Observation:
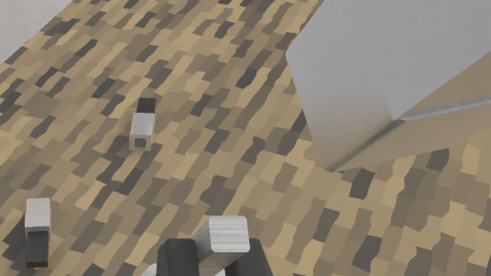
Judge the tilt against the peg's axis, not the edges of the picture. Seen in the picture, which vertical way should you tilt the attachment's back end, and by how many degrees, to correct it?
Up, 5°
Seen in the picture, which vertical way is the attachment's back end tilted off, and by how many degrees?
Down, 5°
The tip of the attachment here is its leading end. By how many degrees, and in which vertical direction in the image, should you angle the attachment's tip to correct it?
5° down
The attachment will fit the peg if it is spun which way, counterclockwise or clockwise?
clockwise
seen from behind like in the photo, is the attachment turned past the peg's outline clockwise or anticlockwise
anticlockwise
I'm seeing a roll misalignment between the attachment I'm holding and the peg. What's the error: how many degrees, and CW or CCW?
12° CCW
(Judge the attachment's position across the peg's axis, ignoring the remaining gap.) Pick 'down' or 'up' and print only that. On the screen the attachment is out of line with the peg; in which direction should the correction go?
up
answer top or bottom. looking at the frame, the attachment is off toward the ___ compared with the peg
bottom
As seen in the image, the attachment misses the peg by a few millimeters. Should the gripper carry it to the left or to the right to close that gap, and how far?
To the right, 3.2 mm
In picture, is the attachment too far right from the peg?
No
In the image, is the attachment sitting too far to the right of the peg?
No
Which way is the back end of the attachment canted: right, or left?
It's canted left.
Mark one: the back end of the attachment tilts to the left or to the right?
left
